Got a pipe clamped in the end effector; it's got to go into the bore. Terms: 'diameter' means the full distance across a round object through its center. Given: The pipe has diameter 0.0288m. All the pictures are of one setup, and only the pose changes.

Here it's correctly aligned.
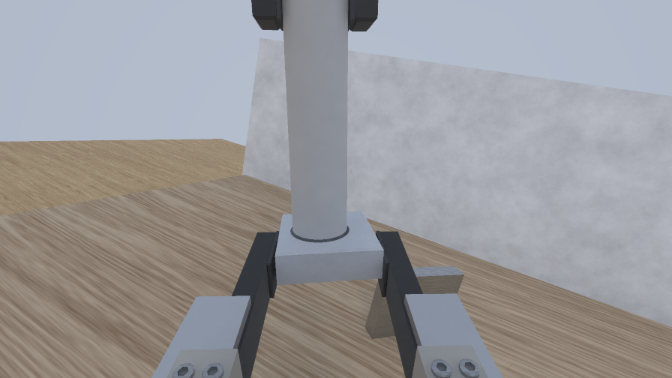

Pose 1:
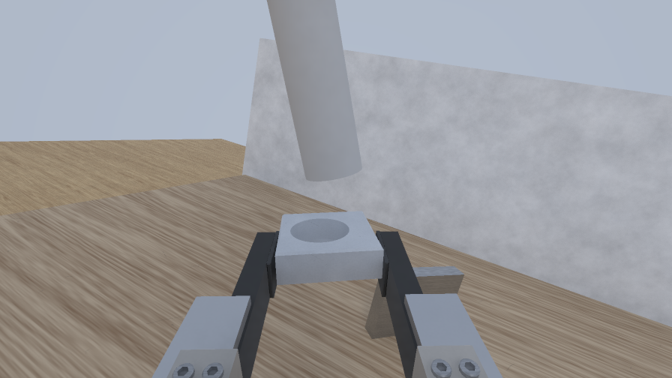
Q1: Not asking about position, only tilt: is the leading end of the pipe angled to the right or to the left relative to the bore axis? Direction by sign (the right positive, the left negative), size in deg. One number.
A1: 10
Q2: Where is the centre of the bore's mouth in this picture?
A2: [319, 229]
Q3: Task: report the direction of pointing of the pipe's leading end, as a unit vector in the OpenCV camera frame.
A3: [0.18, 0.94, 0.28]
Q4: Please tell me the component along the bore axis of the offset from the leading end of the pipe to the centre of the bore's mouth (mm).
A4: 31.5 mm

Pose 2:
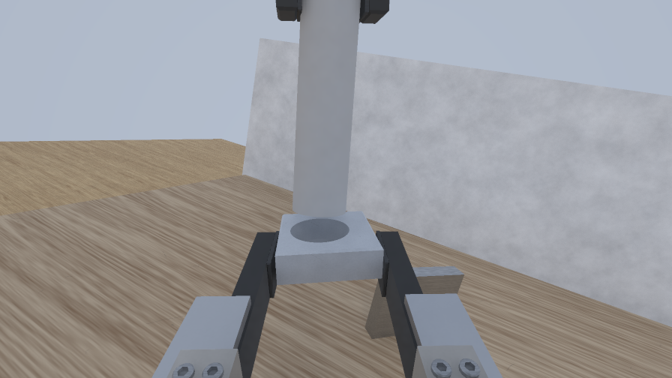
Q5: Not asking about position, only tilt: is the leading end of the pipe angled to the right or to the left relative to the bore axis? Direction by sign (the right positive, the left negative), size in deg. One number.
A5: -4
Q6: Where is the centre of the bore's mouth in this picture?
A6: [319, 229]
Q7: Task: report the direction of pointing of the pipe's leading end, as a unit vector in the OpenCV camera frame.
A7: [-0.06, 0.99, 0.16]
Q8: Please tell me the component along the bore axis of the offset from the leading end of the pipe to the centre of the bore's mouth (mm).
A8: 9.3 mm

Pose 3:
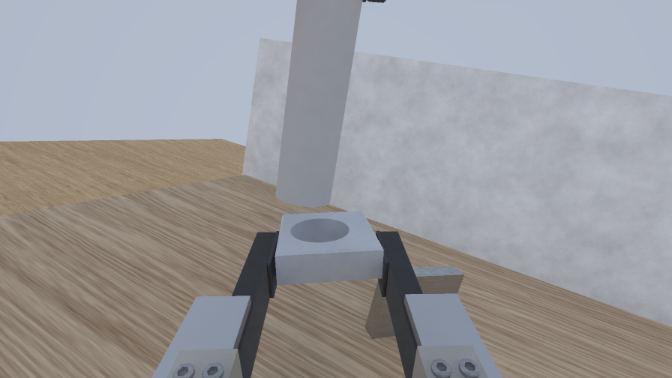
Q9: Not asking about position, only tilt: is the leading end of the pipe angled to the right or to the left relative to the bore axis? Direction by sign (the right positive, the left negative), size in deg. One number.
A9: -9
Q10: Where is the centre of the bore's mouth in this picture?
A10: [319, 229]
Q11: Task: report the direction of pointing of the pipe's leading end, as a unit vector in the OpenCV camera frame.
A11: [-0.16, 0.96, 0.25]
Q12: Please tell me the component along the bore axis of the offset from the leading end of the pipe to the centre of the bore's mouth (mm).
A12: 17.2 mm

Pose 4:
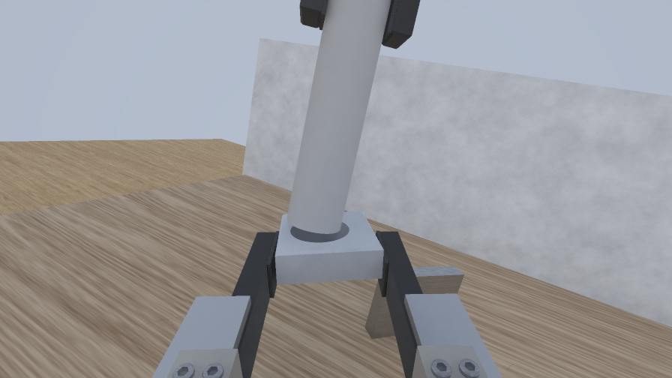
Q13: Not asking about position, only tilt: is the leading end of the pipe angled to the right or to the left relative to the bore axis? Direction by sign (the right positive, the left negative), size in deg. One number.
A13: -13
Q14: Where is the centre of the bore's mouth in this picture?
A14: [319, 229]
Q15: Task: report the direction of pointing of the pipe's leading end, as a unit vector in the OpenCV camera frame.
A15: [-0.21, 0.96, 0.17]
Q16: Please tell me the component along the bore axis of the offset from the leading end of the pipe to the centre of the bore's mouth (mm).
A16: 3.5 mm
